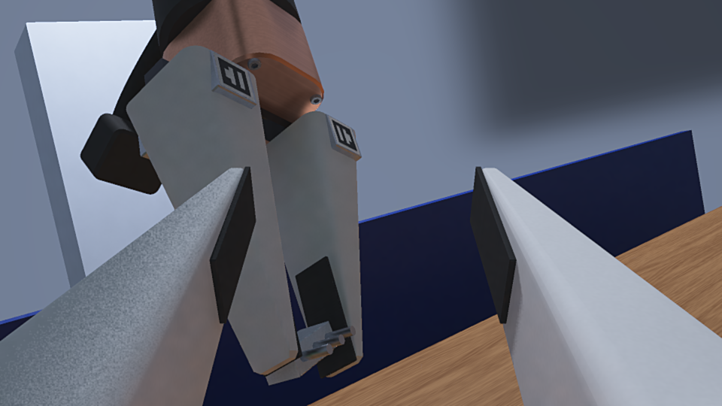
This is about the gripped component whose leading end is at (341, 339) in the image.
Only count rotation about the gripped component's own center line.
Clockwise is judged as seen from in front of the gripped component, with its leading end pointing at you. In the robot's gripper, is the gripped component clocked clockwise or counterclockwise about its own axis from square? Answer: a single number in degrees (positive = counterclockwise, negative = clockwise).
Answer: +26
